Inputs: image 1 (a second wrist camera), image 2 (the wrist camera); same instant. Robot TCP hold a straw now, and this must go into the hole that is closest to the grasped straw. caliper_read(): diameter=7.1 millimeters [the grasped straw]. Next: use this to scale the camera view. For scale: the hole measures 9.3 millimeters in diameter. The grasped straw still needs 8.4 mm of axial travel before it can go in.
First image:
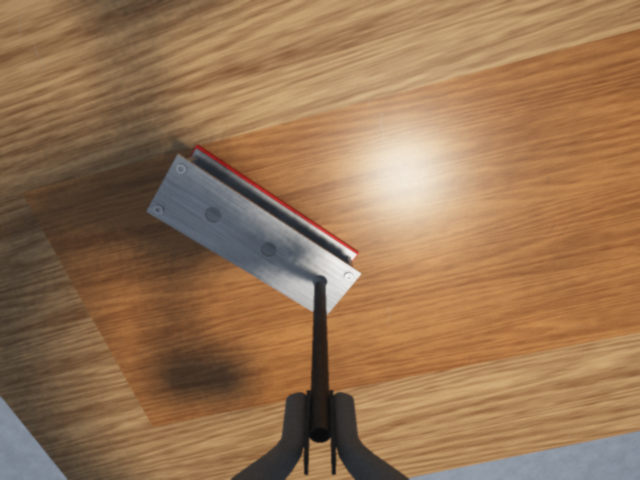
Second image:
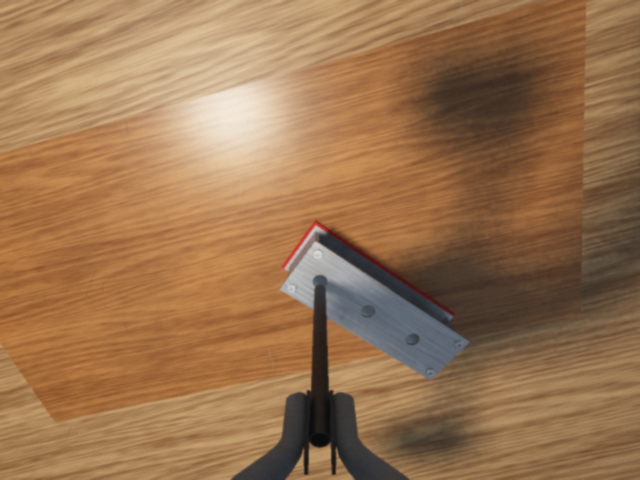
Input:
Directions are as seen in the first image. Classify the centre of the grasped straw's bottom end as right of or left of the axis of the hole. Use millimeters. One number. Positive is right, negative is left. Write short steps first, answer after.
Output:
Tip at (319, 286), hole at (319, 281)
Gap along the axis ≈ 8.4 mm
Pushed straight in, it lands at (320, 280)
Its miss has a component of 0.1 px right
Scale that way ≈ 1.61 px/mm
Offset = 0.1 / 1.61 = 0.1 mm
So: 0.1
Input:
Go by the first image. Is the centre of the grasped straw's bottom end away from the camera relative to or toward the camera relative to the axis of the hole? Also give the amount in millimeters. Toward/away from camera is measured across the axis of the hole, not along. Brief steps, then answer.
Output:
The first image: tip at (319, 286), hole at (319, 281)
The second image: tip at (320, 289), hole at (320, 281)
Let g be the gap along the axis, d the offset away from the first image's camera, and s the offset to the right in the first image
s ≈ 0.0 mm
In the first image it looks 2.9 mm out along the axis: 0.46 g + 0.89 d = 2.9
In the second image it looks 4.8 mm out along the axis: 0.46 g - 0.89 d - 0.01 s = 4.8
Solving: g = 8.4 mm, d = -1.1 mm
So: 1.1 mm toward
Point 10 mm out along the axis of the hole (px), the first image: (319, 289)
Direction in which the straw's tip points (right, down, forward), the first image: [0.00, -0.35, 0.94]
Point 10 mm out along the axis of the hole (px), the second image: (320, 289)
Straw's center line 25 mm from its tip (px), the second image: (320, 312)
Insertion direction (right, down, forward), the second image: [0.00, -0.35, 0.94]
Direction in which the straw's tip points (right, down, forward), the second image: [0.00, -0.35, 0.94]
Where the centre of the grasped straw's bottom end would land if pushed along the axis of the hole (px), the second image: (319, 283)
